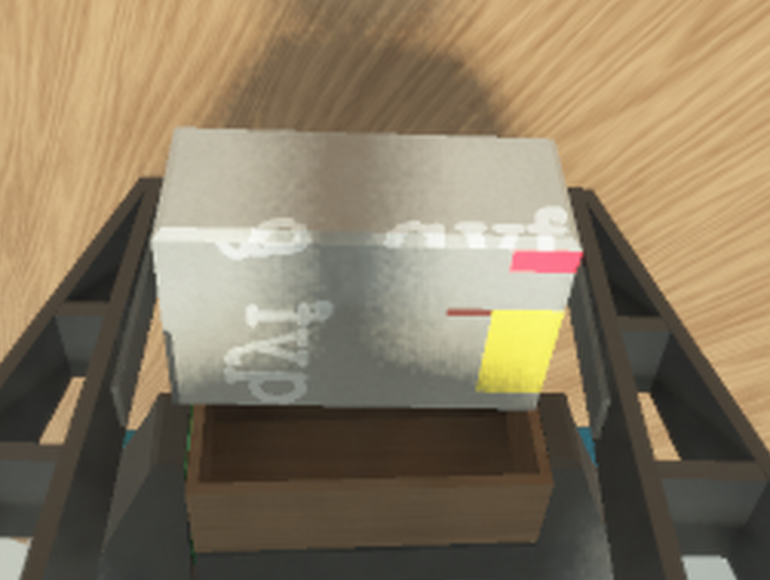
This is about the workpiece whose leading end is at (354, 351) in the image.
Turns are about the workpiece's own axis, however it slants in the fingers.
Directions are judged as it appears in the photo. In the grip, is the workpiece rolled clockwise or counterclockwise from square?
Counterclockwise
